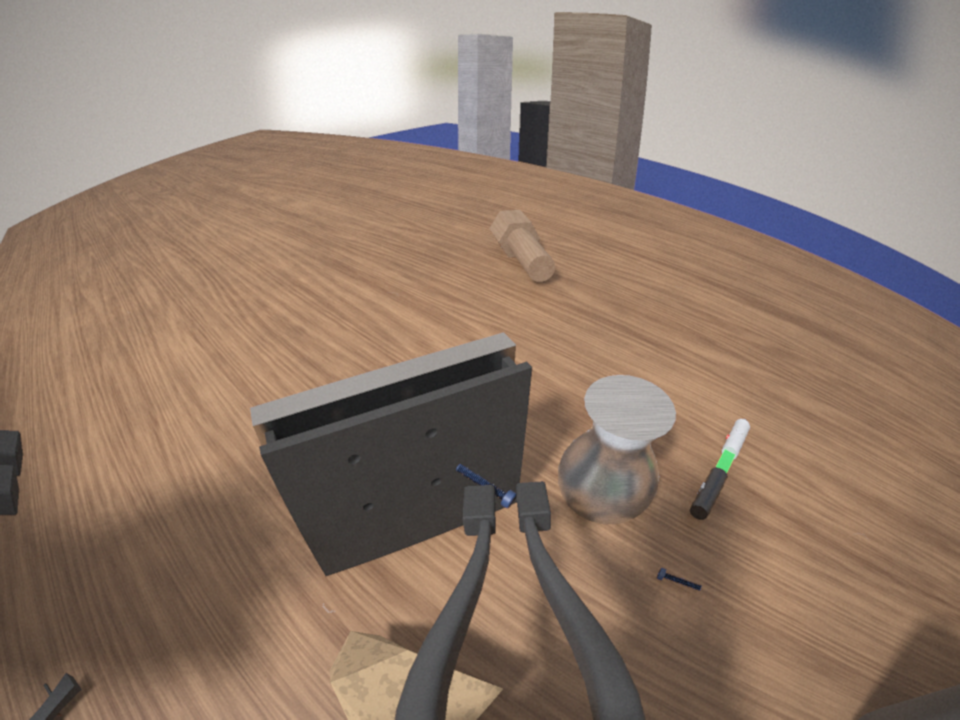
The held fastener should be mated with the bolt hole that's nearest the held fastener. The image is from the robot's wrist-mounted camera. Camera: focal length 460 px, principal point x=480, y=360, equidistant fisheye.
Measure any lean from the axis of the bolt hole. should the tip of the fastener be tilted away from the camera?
yes
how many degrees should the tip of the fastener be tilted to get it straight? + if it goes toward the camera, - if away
-14.7°
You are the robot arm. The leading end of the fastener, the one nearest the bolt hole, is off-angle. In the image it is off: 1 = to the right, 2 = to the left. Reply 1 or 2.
2
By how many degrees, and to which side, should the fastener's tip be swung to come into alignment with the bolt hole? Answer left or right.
23.9 degrees, right
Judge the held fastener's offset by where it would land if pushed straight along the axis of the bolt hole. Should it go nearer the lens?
Yes
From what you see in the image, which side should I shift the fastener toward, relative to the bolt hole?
The left
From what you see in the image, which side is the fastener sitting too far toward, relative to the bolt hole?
The right
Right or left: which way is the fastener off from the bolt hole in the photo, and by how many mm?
Right, 2.0 mm
